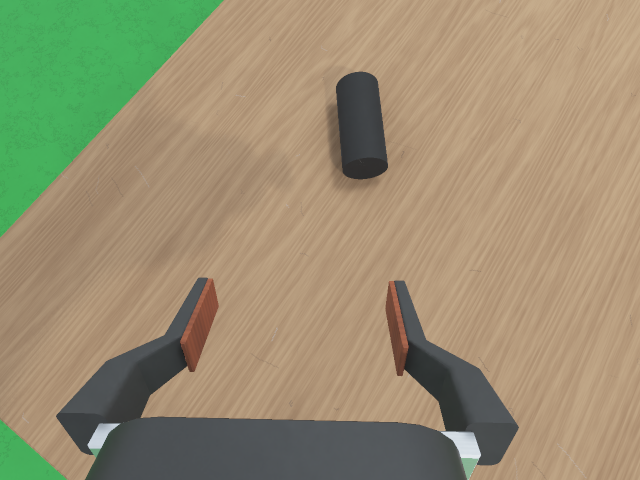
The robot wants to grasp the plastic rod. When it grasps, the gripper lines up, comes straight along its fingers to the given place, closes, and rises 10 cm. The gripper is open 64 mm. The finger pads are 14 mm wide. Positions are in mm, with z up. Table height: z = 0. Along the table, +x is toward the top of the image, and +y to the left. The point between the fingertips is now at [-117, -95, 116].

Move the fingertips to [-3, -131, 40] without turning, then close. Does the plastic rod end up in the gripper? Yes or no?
No
